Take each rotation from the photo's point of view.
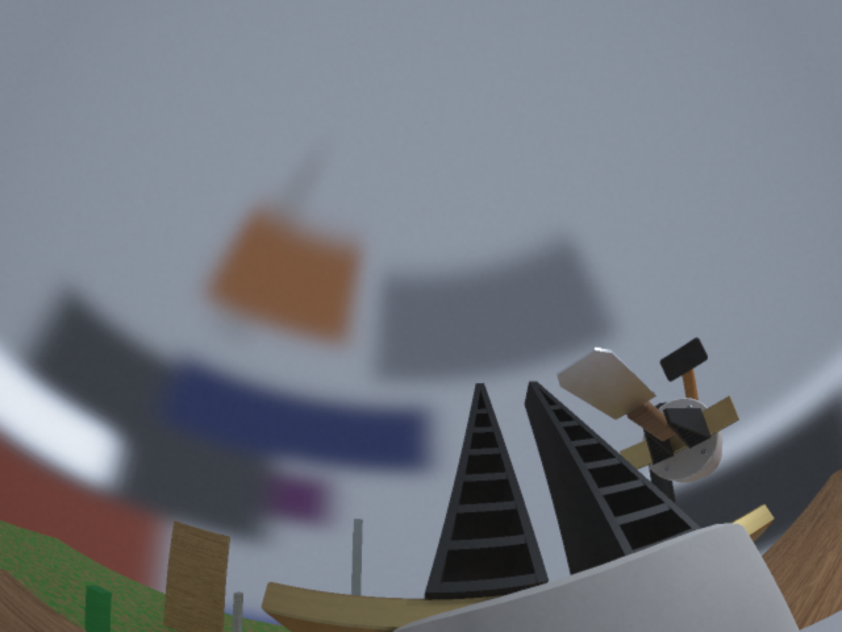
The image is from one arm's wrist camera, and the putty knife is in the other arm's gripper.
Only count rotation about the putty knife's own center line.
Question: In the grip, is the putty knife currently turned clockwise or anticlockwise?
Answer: Anticlockwise
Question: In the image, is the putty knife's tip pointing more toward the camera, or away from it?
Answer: Toward
